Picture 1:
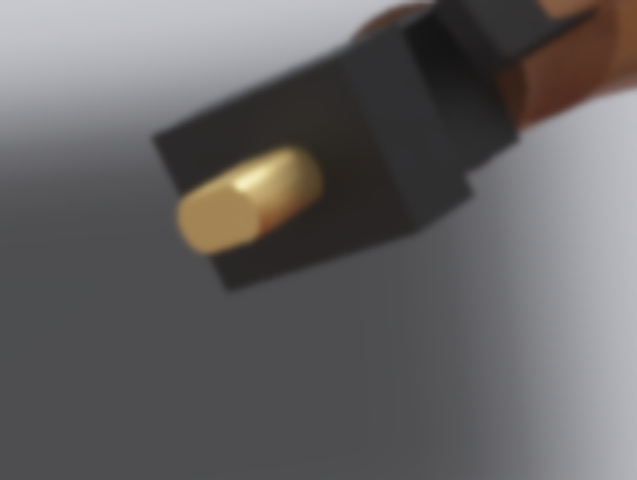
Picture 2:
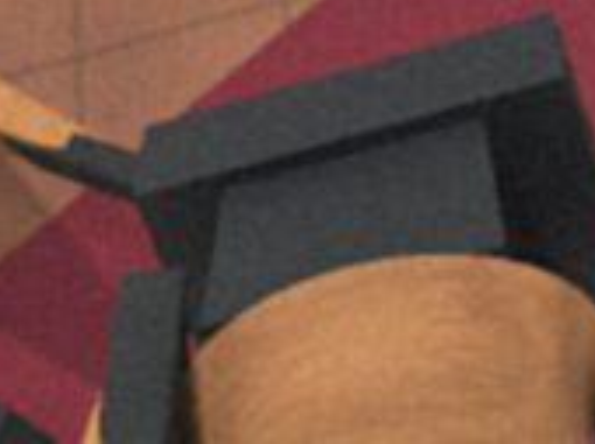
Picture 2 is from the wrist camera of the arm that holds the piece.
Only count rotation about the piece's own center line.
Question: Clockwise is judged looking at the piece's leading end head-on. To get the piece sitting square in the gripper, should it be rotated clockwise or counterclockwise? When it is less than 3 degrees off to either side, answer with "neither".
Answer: counterclockwise
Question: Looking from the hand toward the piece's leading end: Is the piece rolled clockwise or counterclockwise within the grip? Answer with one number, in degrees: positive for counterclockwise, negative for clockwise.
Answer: 18
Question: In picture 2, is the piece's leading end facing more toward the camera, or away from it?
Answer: away
